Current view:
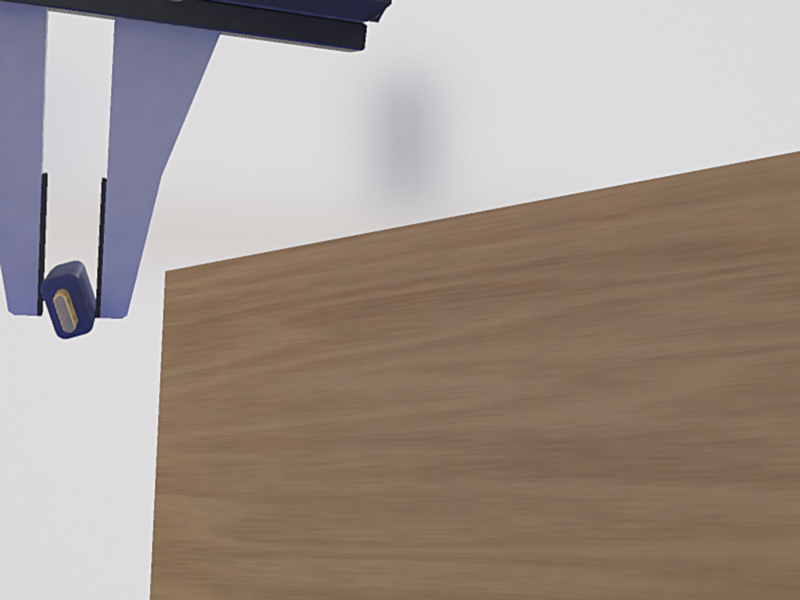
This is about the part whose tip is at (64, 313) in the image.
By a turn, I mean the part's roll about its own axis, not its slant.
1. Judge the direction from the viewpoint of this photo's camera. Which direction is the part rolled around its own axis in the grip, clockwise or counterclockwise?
counterclockwise
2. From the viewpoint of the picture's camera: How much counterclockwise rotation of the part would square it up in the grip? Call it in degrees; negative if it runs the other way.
-20
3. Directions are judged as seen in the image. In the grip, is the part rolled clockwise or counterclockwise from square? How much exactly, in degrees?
counterclockwise, 20 degrees
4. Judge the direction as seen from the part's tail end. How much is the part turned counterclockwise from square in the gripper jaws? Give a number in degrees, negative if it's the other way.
-20
